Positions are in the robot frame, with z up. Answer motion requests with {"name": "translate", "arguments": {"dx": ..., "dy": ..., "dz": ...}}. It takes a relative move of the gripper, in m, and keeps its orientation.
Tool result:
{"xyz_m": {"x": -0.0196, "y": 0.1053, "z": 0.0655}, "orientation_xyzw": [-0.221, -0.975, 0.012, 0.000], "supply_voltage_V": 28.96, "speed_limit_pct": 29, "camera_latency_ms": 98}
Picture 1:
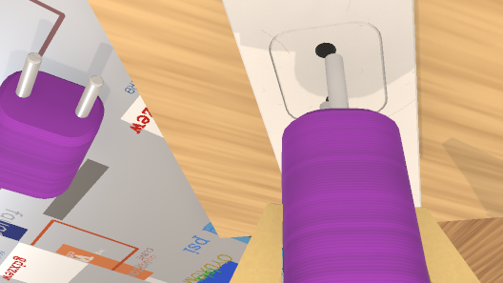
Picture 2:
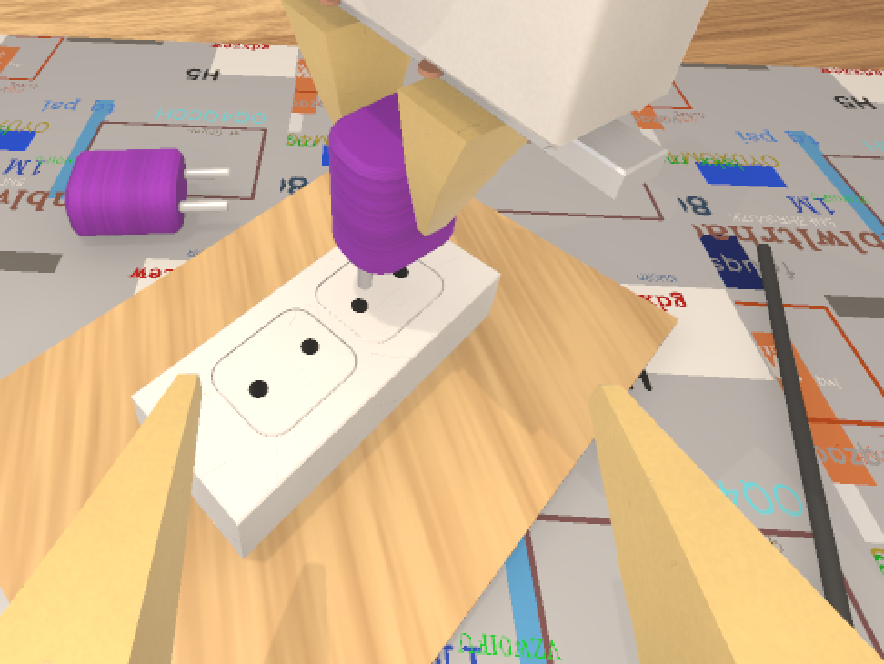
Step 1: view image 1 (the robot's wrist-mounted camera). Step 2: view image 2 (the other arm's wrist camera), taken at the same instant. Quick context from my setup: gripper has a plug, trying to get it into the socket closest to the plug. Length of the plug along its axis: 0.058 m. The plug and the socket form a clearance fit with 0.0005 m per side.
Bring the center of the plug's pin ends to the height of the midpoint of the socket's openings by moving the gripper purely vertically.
{"name": "translate", "arguments": {"dx": 0.0000, "dy": 0.0000, "dz": -0.0058}}
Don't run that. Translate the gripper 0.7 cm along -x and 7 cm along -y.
{"name": "translate", "arguments": {"dx": -0.0070, "dy": -0.0700, "dz": 0.0000}}
